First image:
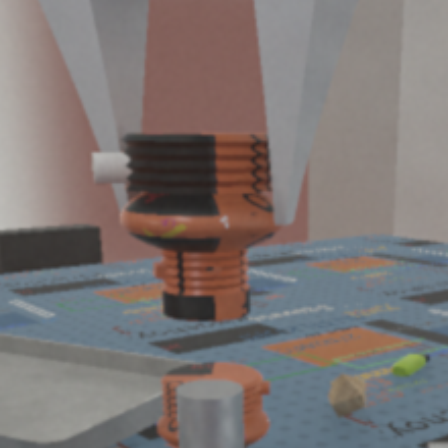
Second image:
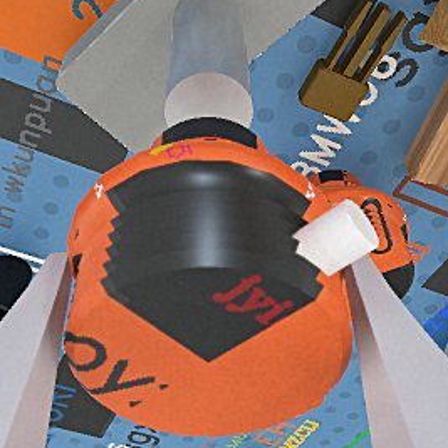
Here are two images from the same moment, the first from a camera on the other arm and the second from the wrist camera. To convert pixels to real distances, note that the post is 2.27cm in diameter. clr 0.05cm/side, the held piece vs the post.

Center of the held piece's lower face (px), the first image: (206, 312)
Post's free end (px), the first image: (209, 389)
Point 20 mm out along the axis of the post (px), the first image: (207, 331)
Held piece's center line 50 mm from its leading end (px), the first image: (200, 150)
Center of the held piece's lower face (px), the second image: (207, 171)
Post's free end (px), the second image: (208, 113)
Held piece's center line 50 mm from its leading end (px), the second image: (208, 341)
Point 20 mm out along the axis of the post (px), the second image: (209, 156)
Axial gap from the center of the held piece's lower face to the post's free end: 26 mm
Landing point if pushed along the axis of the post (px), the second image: (207, 112)
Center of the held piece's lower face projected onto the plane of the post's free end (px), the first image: (210, 389)
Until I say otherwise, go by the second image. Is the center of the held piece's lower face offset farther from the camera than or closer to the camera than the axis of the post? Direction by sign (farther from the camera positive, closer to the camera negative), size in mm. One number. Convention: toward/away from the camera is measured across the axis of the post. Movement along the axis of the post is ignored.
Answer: 0
